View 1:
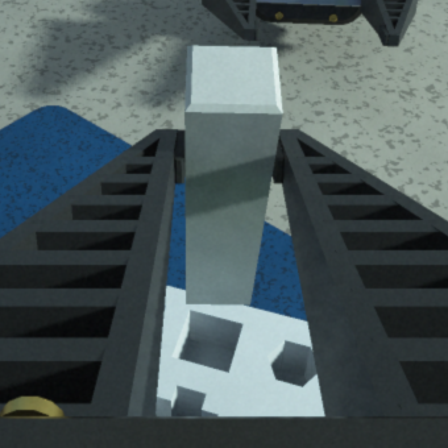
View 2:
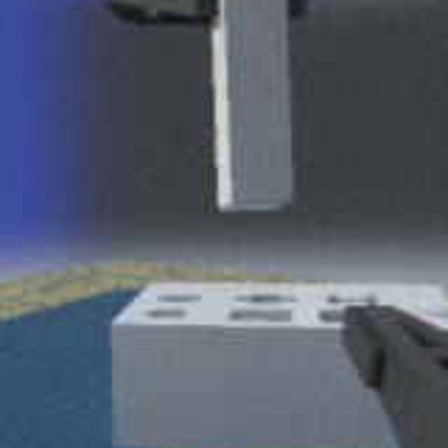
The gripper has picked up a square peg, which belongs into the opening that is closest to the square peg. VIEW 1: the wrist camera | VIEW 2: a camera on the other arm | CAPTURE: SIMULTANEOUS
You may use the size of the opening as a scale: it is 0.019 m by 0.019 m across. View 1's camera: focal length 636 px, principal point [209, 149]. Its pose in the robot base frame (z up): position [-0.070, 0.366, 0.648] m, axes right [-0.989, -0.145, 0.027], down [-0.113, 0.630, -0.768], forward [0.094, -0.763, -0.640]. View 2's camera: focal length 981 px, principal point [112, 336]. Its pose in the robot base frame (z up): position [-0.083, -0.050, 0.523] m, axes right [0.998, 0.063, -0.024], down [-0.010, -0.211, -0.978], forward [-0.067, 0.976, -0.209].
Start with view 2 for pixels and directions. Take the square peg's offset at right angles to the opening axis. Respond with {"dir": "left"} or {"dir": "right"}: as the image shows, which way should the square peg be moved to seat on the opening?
{"dir": "right"}
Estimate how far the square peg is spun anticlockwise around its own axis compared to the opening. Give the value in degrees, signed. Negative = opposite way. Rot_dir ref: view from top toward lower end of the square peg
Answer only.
16
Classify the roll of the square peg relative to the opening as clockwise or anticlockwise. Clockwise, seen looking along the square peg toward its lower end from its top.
anticlockwise
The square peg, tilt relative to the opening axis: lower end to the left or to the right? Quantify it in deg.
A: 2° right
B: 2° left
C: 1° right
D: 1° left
A
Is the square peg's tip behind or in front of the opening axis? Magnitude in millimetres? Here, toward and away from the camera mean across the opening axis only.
0.1 mm behind
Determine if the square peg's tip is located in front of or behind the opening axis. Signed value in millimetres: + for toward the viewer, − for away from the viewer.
-0.1
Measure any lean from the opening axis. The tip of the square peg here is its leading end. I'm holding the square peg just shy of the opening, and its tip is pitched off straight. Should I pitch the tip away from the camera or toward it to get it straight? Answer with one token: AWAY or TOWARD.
AWAY
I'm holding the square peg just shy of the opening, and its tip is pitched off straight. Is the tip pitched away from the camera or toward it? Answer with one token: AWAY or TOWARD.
TOWARD
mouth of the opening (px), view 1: [208, 339]
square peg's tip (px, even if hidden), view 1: [217, 277]
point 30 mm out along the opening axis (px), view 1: [211, 282]
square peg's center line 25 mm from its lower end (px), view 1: [221, 232]
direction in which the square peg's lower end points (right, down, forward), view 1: [-0.03, 0.63, 0.77]
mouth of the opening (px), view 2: [261, 315]
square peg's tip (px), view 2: [255, 207]
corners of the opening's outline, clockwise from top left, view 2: [232, 308], [293, 309], [291, 321], [227, 320]
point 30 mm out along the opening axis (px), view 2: [261, 216]
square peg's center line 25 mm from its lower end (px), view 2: [252, 123]
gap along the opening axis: 32.7 mm
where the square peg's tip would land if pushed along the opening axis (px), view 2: [254, 315]
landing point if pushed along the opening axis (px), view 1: [214, 341]
